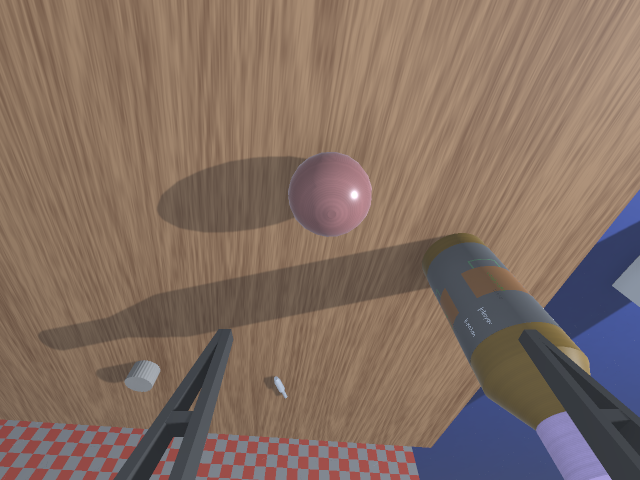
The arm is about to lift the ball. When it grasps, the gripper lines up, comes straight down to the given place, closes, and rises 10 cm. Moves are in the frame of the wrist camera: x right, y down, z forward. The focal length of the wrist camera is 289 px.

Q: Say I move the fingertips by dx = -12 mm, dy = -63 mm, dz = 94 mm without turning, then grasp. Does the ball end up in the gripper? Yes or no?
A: Yes

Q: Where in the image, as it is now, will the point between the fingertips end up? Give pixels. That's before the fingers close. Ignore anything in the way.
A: (331, 191)

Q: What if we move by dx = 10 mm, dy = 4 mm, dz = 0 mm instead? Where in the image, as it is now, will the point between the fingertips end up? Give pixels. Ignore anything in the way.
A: (407, 345)

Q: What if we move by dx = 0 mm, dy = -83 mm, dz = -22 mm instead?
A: (395, 39)
